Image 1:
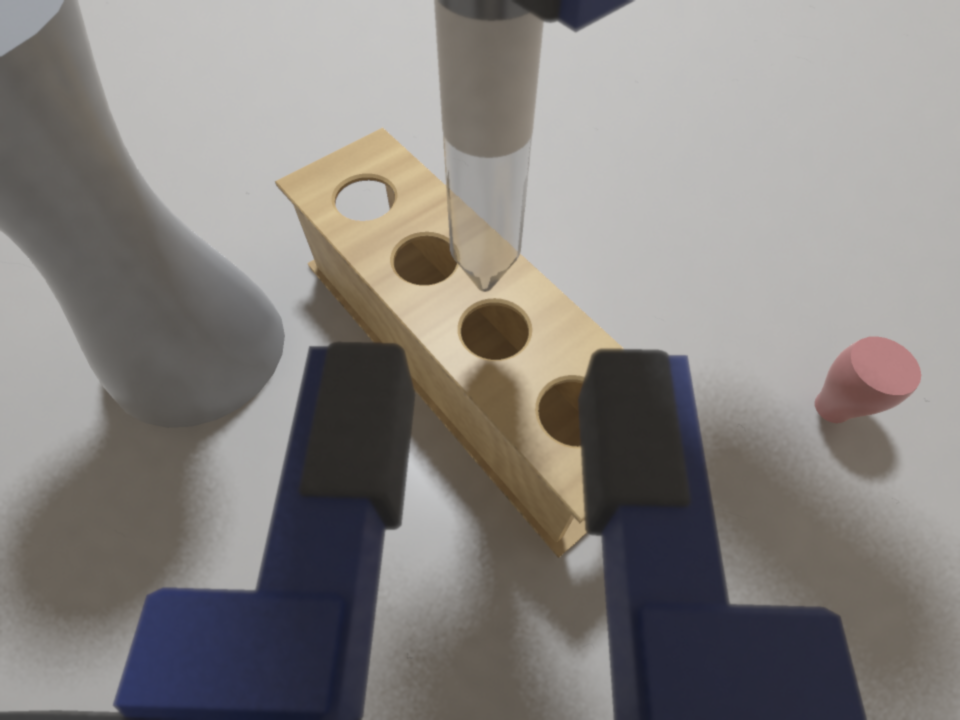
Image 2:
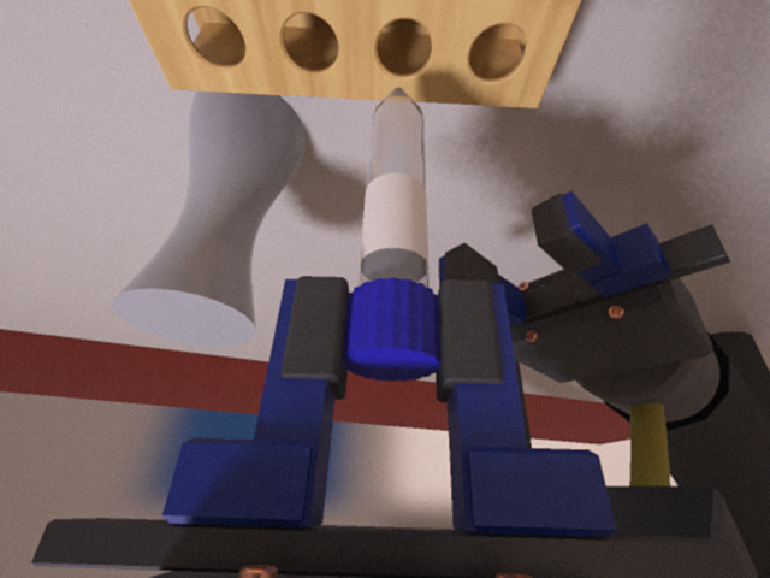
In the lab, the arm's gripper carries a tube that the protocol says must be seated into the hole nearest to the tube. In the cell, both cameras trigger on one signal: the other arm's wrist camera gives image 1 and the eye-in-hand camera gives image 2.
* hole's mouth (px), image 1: (494, 328)
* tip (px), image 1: (484, 285)
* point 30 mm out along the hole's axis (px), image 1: (498, 257)
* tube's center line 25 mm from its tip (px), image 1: (486, 211)
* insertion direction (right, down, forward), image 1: [-0.02, 0.49, 0.87]
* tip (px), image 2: (398, 93)
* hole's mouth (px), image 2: (404, 51)
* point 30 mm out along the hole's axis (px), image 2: (403, 104)
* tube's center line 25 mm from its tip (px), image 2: (397, 144)
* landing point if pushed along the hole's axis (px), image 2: (399, 58)
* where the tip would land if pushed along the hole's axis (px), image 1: (484, 330)
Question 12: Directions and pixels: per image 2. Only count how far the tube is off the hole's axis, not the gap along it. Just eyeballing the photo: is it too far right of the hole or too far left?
It's too far left.
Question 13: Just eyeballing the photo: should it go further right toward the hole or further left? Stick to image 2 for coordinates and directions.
It should go further right.
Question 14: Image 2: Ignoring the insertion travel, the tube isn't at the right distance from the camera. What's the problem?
It's too far from the camera.
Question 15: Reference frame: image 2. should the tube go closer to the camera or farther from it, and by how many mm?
closer to the camera, 3 mm
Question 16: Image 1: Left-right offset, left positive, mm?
3 mm
